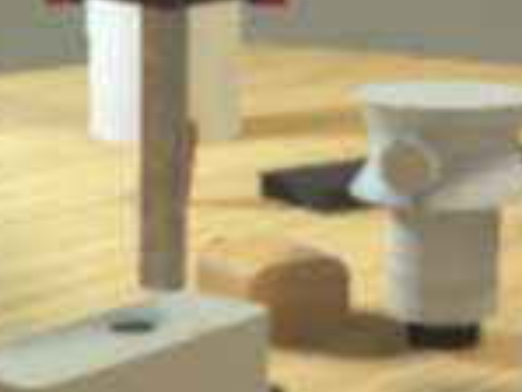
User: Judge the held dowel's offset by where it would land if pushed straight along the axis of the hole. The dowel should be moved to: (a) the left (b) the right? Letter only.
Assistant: a
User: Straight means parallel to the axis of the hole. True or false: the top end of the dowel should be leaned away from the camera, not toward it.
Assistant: True
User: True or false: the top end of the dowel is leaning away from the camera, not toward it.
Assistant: False
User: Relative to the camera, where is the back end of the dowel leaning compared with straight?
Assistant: Toward the camera
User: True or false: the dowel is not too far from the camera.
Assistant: False
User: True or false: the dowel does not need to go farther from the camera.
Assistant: True
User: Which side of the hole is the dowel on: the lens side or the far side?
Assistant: the far side
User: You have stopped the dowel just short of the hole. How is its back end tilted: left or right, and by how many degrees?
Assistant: Right, 2°
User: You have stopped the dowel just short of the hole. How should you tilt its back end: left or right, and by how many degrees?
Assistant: Left, 2°
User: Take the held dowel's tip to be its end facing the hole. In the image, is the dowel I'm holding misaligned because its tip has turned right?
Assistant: No
